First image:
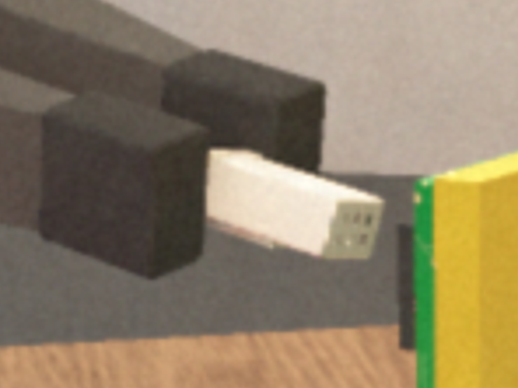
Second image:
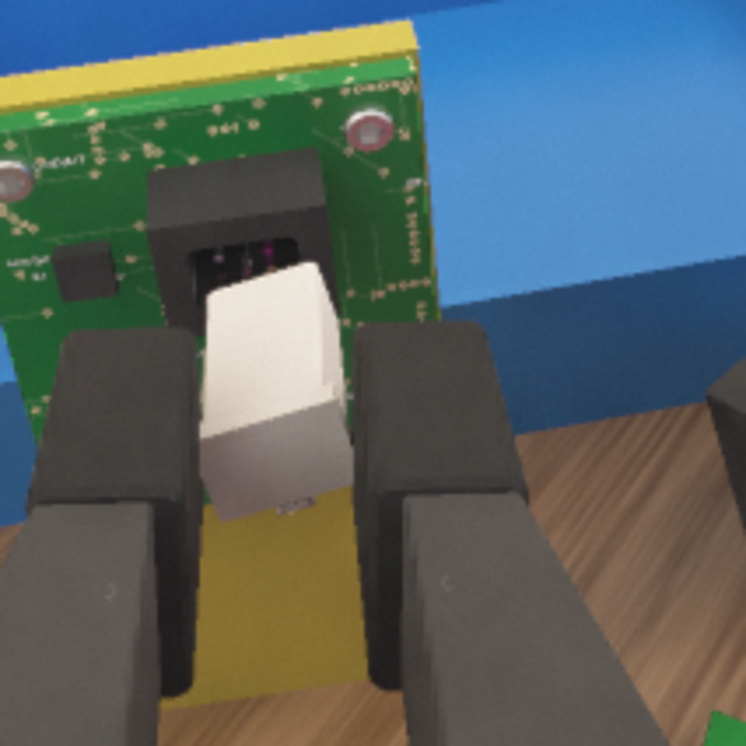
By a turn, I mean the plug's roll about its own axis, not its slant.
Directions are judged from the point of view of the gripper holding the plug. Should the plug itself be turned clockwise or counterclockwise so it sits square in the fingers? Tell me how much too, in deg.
18° clockwise

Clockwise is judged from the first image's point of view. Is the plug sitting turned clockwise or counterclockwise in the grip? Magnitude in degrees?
18° clockwise

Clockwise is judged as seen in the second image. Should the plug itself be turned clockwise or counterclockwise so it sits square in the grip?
clockwise
